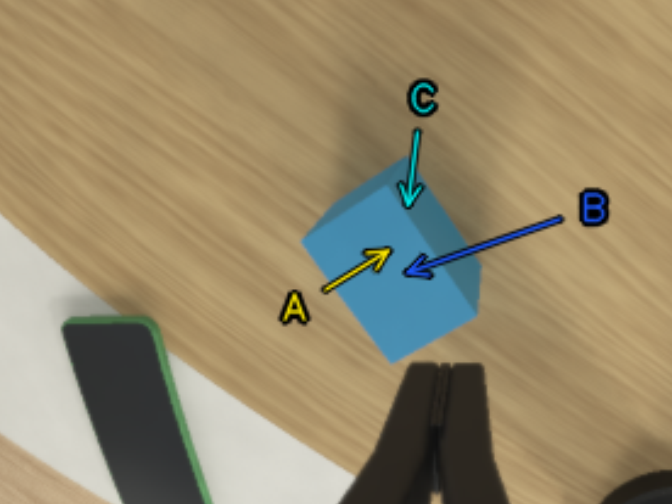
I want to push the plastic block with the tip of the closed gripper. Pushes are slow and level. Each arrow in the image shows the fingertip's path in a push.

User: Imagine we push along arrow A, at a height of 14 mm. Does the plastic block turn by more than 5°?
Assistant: No
